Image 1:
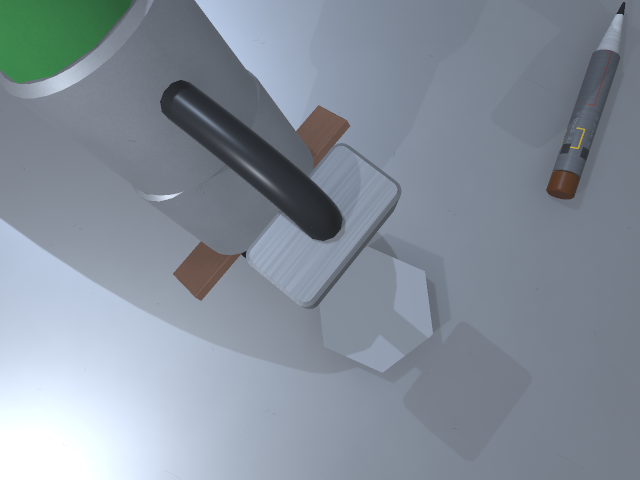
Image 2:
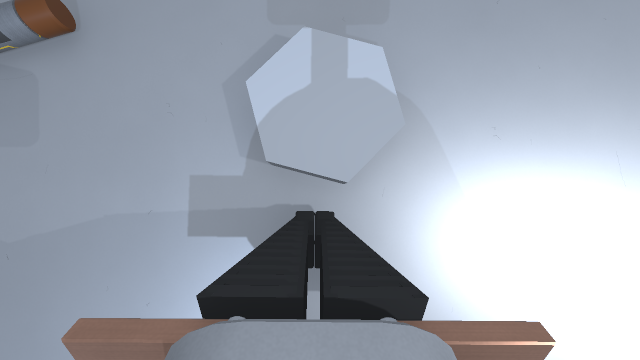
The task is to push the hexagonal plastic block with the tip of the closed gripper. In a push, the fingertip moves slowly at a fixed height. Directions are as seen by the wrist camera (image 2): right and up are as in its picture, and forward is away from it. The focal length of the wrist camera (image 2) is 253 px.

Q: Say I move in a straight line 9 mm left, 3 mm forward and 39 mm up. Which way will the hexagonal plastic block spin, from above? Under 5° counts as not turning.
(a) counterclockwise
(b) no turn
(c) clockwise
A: c
